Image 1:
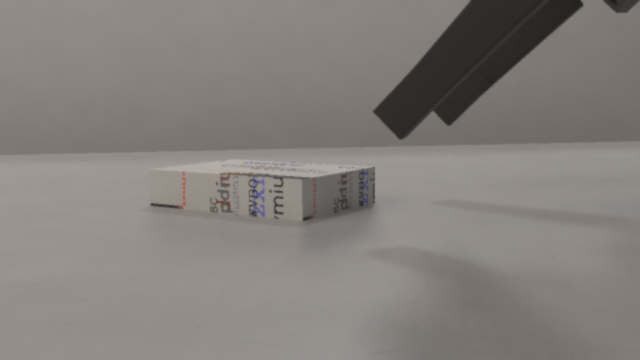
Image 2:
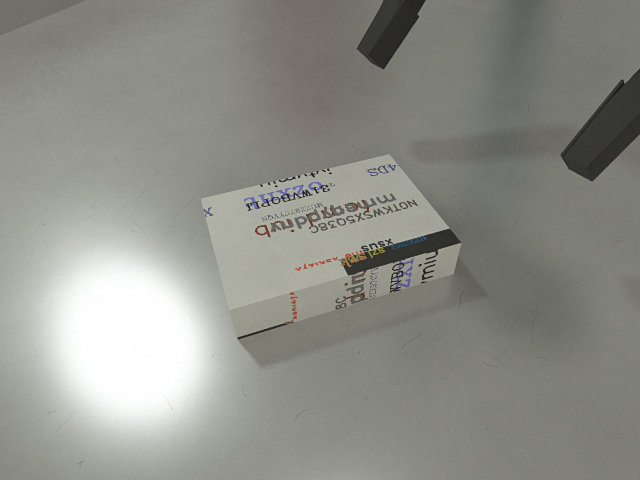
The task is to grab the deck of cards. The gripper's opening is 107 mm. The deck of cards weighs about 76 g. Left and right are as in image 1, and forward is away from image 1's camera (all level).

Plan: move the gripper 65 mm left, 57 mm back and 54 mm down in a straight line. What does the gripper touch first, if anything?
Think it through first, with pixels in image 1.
Path of the gripper's tip: [418, 119] to [266, 267]
Height above the table: 41 mm to -14 mm
After 55 mm, a finger hits the deck of cards at [364, 167].
Answer: The deck of cards
